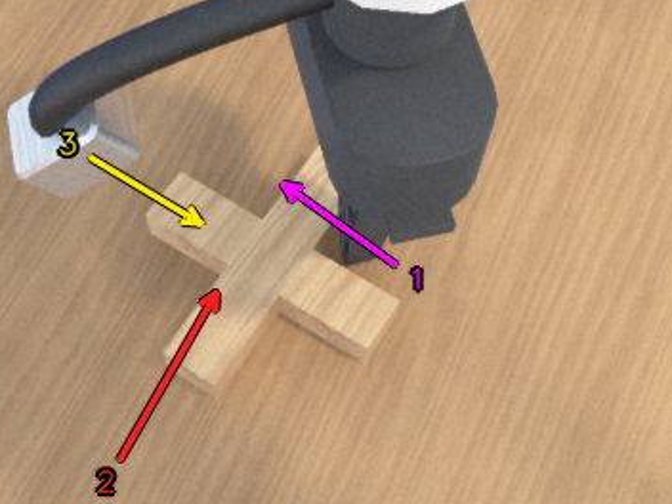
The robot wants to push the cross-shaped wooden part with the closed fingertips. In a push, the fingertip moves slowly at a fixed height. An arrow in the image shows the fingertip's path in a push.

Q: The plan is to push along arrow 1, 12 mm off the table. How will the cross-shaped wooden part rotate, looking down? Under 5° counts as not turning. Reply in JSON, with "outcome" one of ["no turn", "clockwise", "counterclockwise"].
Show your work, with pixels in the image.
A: The push goes from (395, 264) to (284, 184).
In the image, it goes mostly left.
The center of mass is at (271, 265).
The push's line passes above the center of mass.
Pushing left, above the center of mass, turns it counterclockwise.
Answer: {"outcome": "counterclockwise"}
